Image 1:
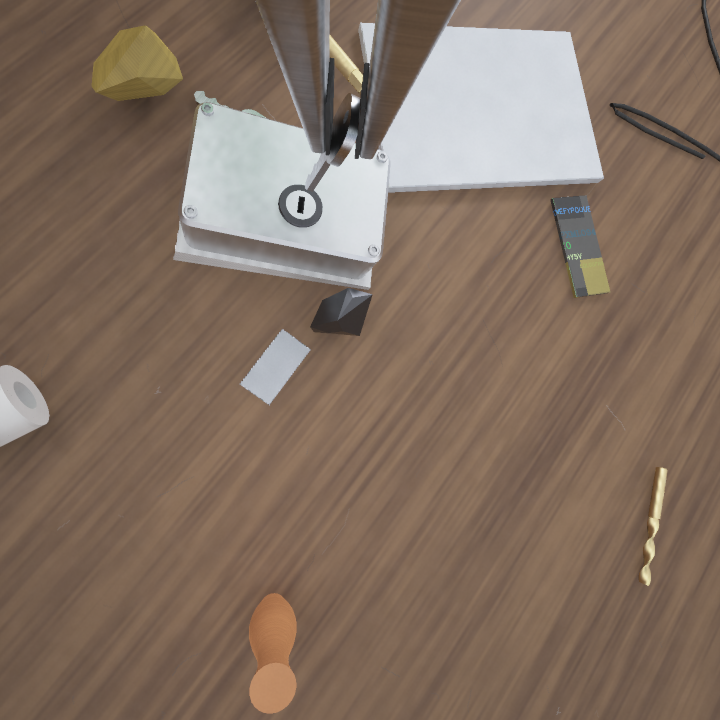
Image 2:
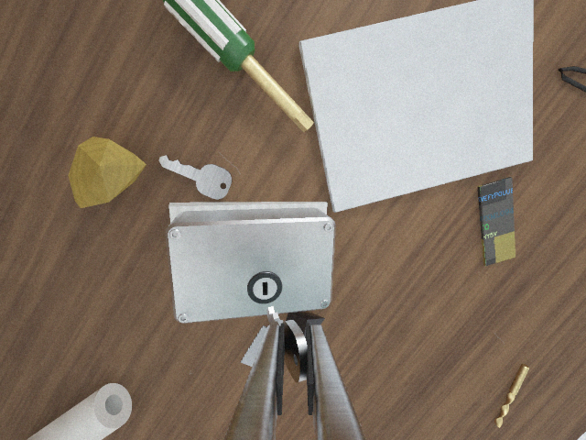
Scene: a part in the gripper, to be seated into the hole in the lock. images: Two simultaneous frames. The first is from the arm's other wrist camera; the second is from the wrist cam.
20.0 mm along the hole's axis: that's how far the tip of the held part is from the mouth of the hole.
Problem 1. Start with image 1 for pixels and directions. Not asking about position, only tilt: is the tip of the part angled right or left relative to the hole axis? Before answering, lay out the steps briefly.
Tip at (308, 186)
30 mm back along its center line: (337, 140)
If it were straight, that would be at (322, 142)
The difference has a component of 13.6 px right
At about 2.92 px/mm, that's 13.6 / 2.92 = 4.7 mm
Its rear end leans asin(4.7 / 30) = 9° that way, so its tip points left
Final answer: left
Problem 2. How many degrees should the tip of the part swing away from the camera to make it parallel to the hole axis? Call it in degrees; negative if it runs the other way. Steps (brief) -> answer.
If it were straight, the part would be seen about 31° from end-on
It's seen about 39° from end-on
Its rear end leans 39 - 31 = 8° farther from the camera, so its tip points closer to the camera
Final answer: 8
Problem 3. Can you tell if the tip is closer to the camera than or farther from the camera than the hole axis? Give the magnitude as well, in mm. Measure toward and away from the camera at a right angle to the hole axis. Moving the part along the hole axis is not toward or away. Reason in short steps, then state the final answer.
Image 1: tip at (308, 186), hole at (301, 204)
Image 2: tip at (269, 310), hole at (265, 288)
Let g be the gap along the axis, d the offset away from image 1's camera, and s the offset to the right in image 1
s ≈ 0.4 mm
In image 1 it looks 7.9 mm out along the axis: 0.48 g + 0.88 d = 7.9
In image 2 it looks 11.4 mm out along the axis: 0.49 g - 0.82 d + 0.3 s = 11.4
Solving: g = 19.9 mm, d = -1.9 mm
Final answer: closer, 1.9 mm
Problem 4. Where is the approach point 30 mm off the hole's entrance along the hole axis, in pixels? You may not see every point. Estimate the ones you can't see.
(312, 169)
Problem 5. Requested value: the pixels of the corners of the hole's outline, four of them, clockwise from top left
(298, 195), (305, 197), (303, 214), (296, 212)
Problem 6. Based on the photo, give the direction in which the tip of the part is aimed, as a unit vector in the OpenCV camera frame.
[-0.45, 0.20, 0.87]
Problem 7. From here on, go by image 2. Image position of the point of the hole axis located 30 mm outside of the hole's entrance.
(271, 319)
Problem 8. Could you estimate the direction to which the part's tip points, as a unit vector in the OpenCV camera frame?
[-0.37, -0.14, 0.92]
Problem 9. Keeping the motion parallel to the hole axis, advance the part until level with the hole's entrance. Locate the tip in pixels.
(265, 291)
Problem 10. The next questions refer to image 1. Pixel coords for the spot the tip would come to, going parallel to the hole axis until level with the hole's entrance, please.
(300, 208)
